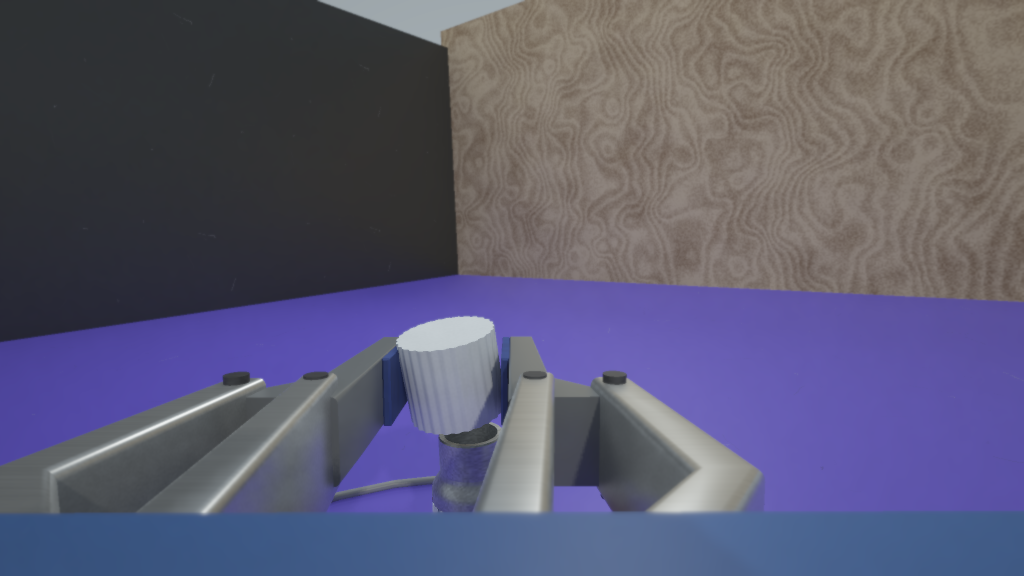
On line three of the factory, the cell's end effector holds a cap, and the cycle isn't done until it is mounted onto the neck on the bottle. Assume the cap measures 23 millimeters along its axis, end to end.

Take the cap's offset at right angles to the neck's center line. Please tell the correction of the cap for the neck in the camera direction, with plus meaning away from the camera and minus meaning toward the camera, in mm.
+3.9 mm
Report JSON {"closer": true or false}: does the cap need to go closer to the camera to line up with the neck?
{"closer": false}
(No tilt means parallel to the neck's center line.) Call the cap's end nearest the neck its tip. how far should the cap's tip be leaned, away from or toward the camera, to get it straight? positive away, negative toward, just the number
-6°
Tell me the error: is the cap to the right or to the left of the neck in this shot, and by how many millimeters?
To the left, 3.1 millimeters
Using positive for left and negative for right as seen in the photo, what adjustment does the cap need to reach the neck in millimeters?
-3.1 mm
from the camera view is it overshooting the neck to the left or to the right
to the left
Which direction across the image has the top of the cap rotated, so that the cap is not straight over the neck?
Left
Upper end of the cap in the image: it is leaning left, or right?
left
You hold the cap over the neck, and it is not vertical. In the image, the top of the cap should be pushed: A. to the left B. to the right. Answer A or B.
B
